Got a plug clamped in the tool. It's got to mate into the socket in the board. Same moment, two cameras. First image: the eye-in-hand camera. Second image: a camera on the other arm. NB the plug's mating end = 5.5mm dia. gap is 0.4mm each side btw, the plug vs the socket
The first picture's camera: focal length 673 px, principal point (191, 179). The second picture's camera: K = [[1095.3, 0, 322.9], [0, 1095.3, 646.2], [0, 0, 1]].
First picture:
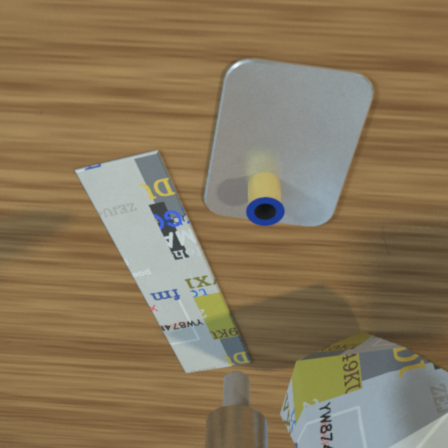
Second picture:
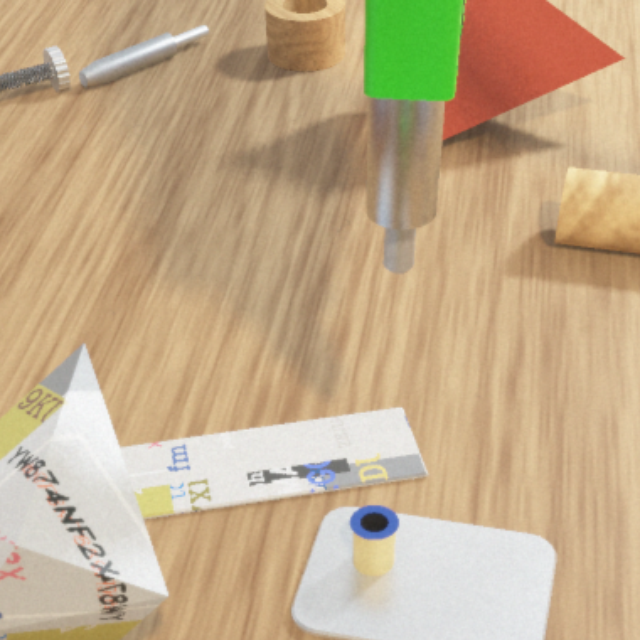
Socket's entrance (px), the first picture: (265, 211)
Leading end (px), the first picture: (236, 376)
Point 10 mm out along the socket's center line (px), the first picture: (266, 236)
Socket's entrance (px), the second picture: (374, 522)
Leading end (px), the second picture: (398, 268)
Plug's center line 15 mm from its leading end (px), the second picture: (402, 188)
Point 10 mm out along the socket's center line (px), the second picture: (375, 488)
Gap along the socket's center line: 57 mm
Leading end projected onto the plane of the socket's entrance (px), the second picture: (390, 497)
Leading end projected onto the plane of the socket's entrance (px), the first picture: (236, 203)
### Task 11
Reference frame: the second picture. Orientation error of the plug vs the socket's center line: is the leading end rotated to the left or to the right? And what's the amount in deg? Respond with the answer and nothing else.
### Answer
1° left
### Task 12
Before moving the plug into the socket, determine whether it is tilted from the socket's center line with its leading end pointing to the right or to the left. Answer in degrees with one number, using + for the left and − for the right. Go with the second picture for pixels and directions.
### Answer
1
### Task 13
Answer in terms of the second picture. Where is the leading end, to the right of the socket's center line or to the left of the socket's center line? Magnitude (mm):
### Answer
3 mm right
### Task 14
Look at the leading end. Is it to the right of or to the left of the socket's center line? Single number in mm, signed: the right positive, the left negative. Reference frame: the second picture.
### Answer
3
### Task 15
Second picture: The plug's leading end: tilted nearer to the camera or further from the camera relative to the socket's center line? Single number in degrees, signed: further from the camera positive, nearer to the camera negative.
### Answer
0
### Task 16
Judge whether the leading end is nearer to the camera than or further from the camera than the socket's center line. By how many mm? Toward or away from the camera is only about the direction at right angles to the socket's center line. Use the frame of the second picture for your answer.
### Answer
8 mm further
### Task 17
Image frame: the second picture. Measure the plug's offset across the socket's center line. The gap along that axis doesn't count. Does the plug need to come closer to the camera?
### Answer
Yes.
